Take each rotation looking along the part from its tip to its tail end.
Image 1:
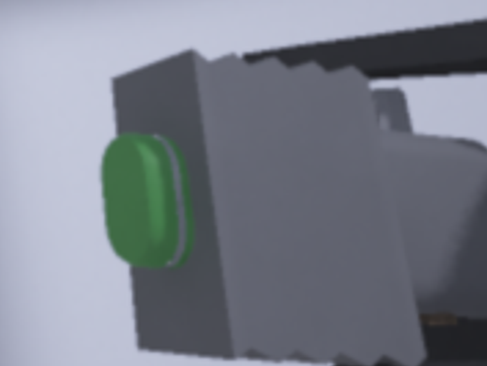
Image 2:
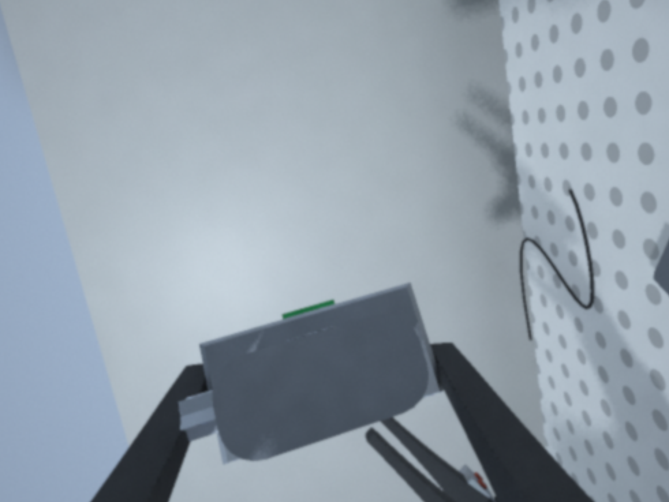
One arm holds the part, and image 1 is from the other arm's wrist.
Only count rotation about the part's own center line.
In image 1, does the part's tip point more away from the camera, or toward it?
toward
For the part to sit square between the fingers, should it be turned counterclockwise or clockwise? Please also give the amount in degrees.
counterclockwise, 12 deg
